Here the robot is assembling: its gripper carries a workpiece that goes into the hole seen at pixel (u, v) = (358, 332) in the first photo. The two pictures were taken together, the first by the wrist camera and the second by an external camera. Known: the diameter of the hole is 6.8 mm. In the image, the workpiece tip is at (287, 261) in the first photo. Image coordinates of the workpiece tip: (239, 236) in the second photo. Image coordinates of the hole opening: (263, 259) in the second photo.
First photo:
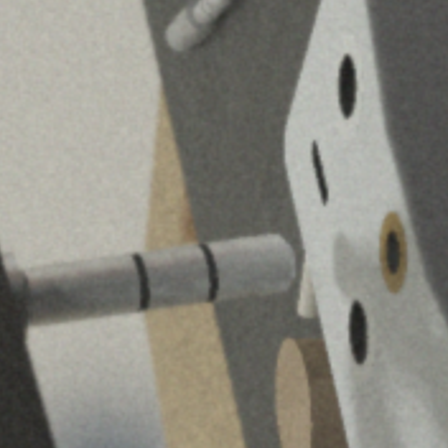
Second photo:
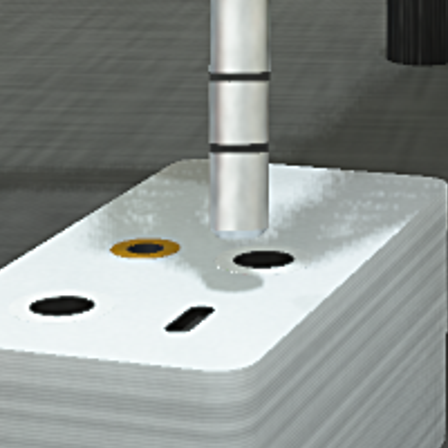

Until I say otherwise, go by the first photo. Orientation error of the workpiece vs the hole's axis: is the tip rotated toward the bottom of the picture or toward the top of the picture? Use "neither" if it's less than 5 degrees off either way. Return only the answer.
Up

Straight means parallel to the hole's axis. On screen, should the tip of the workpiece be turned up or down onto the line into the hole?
down

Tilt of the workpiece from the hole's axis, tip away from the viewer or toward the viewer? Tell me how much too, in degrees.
9 degrees away

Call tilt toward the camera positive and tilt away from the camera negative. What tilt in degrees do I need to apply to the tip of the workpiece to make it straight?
+9°

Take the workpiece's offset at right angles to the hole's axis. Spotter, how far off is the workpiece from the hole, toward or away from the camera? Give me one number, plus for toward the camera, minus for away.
-6 mm

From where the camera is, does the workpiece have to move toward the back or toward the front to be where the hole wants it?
front

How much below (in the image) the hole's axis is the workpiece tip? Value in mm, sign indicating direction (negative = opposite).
-8

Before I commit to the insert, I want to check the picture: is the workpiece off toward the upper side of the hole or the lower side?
It's off toward the upper side in the picture.
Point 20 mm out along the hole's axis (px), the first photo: (163, 338)
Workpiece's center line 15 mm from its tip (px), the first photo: (153, 280)
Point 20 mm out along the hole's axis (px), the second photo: (264, 83)
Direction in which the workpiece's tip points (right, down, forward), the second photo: [0.01, 1.00, -0.10]
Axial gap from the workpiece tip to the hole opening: 5 mm
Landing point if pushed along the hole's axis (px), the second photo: (238, 286)
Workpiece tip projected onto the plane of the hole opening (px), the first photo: (337, 259)

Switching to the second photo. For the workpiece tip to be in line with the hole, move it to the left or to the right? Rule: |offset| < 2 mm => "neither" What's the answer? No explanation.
Right

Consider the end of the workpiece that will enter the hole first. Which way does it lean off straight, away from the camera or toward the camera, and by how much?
Toward the camera, 11°
